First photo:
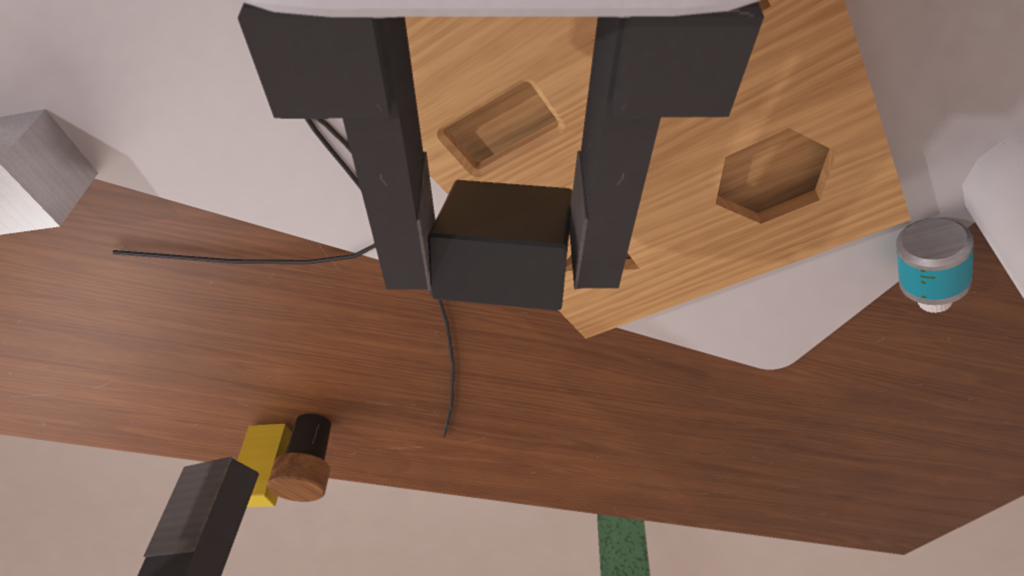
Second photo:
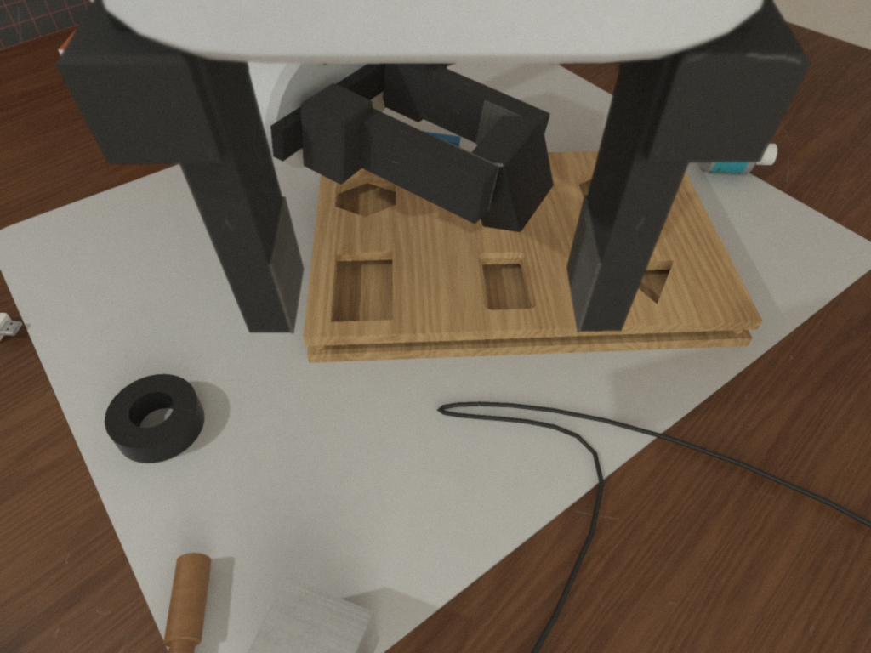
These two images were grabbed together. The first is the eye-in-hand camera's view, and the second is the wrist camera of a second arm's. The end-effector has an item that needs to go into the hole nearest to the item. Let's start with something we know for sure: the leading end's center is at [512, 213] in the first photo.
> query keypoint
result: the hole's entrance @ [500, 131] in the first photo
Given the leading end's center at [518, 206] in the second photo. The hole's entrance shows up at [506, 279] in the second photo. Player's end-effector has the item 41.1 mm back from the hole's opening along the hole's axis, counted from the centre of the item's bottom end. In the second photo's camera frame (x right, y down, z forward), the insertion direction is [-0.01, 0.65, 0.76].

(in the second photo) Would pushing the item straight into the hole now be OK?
Not yet. Swing the item's tail end 16.7° right, pivoting on its leading end. Turn it 34.6° counterclockwise, as seen from its tail end. Move the item 1.5 mm left and 4.8 mm towards the camera. Then slide it straight in.
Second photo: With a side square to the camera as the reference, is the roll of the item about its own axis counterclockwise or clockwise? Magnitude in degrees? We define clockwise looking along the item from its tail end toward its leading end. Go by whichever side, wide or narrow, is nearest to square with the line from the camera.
Clockwise, 34.6°
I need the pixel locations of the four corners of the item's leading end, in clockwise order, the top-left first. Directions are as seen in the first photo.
[457, 180], [570, 189], [565, 244], [457, 235]
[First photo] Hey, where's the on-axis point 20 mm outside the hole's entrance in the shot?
[497, 168]
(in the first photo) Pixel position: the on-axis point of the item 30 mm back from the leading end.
[497, 265]
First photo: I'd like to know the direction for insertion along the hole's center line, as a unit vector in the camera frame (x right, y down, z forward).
[0.03, -0.74, 0.67]
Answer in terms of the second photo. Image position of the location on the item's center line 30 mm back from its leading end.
[504, 147]
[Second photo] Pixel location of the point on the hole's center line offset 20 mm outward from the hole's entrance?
[509, 249]
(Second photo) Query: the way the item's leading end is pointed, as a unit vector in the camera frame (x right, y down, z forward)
[0.27, 0.67, 0.69]
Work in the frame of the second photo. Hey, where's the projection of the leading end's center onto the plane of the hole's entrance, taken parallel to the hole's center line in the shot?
[509, 273]
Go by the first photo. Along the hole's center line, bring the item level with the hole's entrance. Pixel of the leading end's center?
[515, 130]
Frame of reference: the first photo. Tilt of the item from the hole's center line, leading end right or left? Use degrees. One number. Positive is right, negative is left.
6.2
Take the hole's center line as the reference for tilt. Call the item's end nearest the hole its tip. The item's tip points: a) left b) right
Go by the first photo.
b
